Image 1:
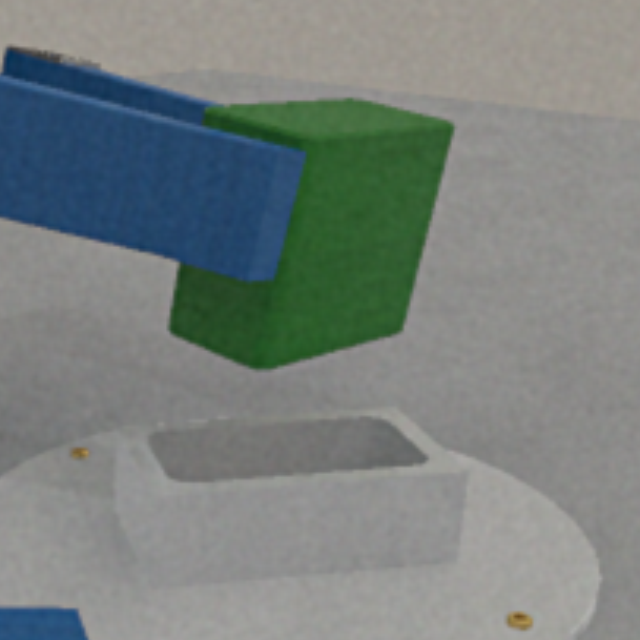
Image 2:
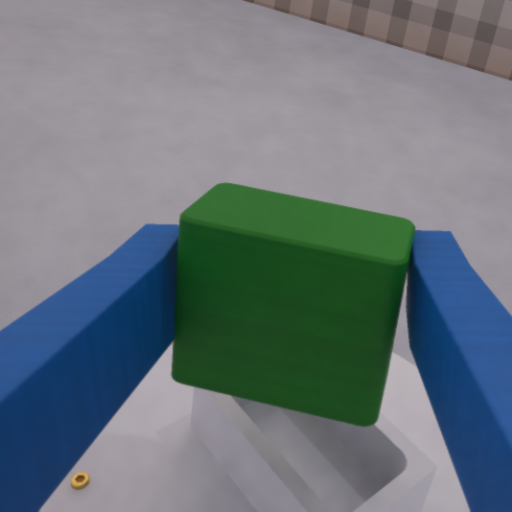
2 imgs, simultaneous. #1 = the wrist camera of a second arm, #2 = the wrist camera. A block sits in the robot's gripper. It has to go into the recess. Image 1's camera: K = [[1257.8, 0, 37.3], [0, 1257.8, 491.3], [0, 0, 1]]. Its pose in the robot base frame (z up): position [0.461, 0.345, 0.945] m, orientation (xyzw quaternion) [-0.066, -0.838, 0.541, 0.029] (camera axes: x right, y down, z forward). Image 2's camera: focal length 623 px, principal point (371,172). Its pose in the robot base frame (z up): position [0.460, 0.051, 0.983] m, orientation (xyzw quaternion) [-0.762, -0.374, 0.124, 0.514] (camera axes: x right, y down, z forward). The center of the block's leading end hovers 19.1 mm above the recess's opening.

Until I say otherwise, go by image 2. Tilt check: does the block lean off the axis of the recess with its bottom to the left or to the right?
Right
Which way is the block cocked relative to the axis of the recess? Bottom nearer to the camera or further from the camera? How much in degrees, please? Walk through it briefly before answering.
If it were straight, the block would be seen about 45° from end-on
It's seen about 52° from end-on
Its top leans 52 - 45 = 7° further from the camera, so its bottom points nearer to the camera
Final answer: Nearer, 7°
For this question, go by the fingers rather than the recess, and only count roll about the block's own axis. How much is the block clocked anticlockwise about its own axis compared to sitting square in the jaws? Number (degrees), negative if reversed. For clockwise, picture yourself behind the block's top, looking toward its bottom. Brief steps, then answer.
Across its bottom, its midline runs from (191,352) to (380,396)
Square in the fingers, that would run from (185,361) to (381,386)
So it's rolled about 9° clockwise
Final answer: -9
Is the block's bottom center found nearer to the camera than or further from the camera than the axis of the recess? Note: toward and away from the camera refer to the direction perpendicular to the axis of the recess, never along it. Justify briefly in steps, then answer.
Image 2: bottom at (284,374), recess at (312,420)
Image 1: bottom at (288,332), recess at (283,447)
Let g be the gap along the axis, d the offset away from image 2's camera, and s the offset to the right in image 2
s ≈ -9.0 mm
In image 2 it looks 8.4 mm out along the axis: 0.66 g + 0.75 d + 0.03 s = 8.4
In image 1 it looks 21.6 mm out along the axis: 0.93 g - 0.18 d - 0.33 s = 21.6
Solving: g = 19.0 mm, d = -5.2 mm
Final answer: Nearer
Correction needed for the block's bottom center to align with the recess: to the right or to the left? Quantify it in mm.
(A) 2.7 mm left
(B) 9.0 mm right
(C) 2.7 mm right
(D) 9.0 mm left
B
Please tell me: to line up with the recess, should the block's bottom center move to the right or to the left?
Right
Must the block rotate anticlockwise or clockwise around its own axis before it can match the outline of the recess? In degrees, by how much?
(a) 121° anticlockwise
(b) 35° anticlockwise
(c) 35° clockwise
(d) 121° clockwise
c
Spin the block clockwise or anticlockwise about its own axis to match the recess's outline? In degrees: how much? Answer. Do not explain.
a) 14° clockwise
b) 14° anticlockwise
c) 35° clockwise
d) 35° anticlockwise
c
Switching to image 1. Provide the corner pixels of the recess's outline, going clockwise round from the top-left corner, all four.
(140,433), (382,415), (436,463), (171,484)
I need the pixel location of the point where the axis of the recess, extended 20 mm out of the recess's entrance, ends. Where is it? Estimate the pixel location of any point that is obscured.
(290,344)
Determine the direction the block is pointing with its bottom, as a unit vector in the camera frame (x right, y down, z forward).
[-0.11, 0.89, 0.45]
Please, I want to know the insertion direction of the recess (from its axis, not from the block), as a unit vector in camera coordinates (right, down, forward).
[0.02, 0.91, 0.41]
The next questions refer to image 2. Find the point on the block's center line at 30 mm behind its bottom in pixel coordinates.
(298,258)
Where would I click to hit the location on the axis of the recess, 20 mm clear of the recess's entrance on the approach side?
(325,361)
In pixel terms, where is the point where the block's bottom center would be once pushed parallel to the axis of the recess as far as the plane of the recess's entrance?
(273,431)
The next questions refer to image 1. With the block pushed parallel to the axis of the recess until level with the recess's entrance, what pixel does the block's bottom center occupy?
(282,427)
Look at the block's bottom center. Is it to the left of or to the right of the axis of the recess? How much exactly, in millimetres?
Left, 0.4 mm
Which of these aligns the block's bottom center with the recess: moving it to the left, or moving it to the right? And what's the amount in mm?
Right, 0.4 mm
